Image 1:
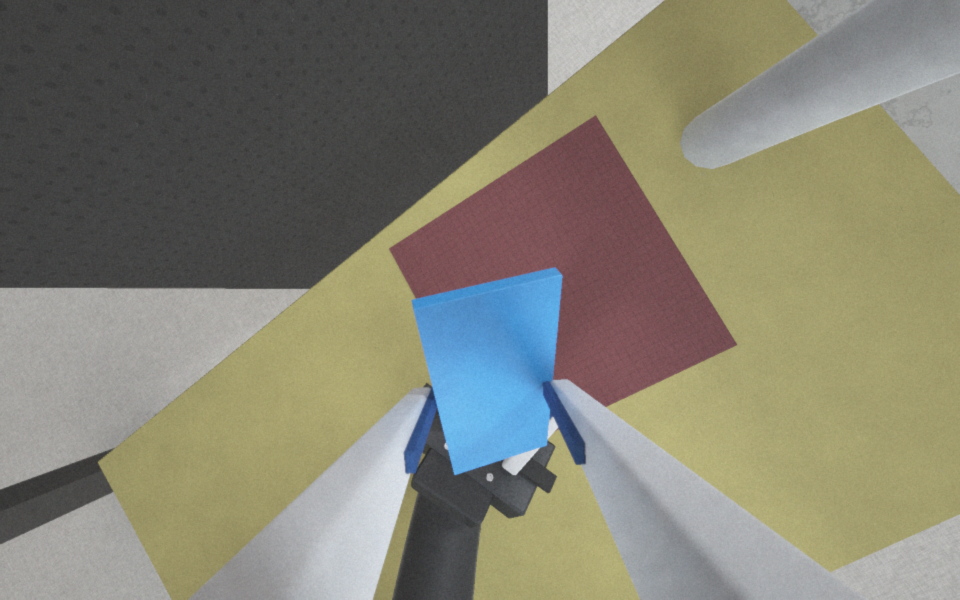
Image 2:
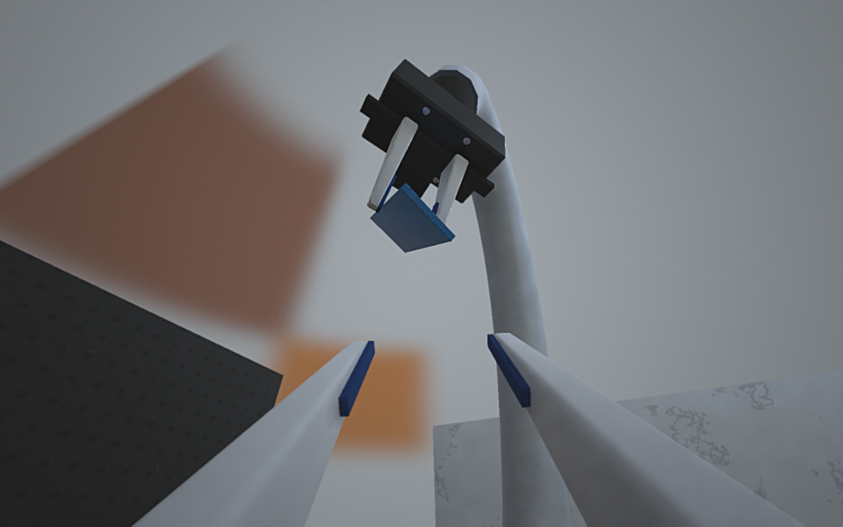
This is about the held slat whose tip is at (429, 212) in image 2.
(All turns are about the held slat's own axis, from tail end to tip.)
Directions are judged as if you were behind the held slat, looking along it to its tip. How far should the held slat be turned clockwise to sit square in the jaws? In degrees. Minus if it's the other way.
15
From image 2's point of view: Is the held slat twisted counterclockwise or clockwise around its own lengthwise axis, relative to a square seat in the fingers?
Clockwise
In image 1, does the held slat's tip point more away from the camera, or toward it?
Away
